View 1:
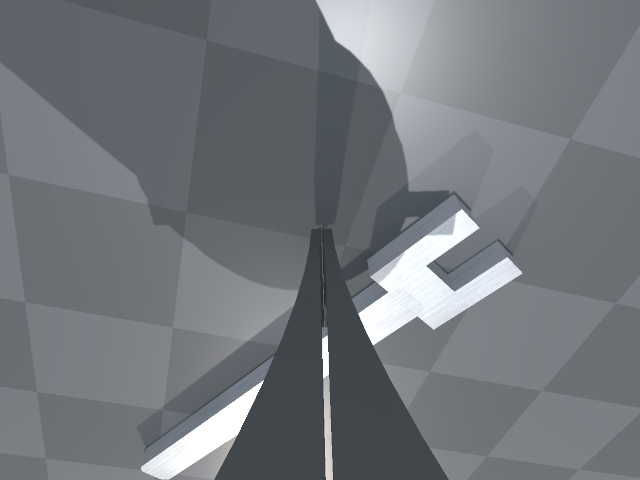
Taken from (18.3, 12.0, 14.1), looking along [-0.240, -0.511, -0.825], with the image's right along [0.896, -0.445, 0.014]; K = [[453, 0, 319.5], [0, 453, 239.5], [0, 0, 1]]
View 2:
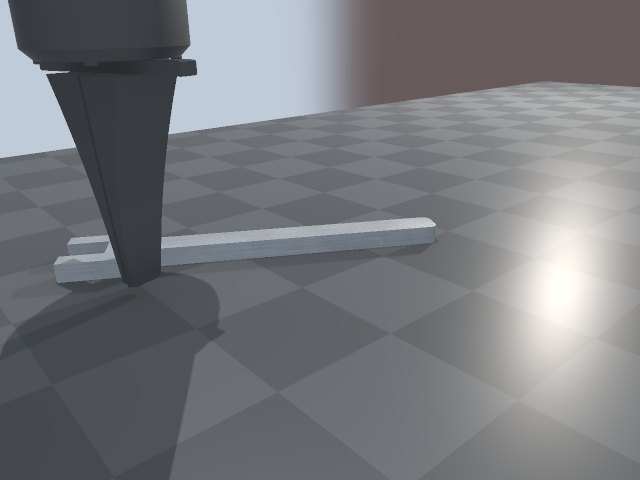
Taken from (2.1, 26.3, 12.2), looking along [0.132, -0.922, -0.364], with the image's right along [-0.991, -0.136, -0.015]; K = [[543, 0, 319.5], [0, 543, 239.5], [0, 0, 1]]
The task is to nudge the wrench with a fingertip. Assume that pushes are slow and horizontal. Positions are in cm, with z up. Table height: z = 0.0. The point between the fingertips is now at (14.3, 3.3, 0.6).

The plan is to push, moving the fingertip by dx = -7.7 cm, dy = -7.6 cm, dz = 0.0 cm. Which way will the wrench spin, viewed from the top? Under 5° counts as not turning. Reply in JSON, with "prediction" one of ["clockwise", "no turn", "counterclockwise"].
{"prediction": "counterclockwise"}

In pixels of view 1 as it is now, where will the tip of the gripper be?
(250, 417)
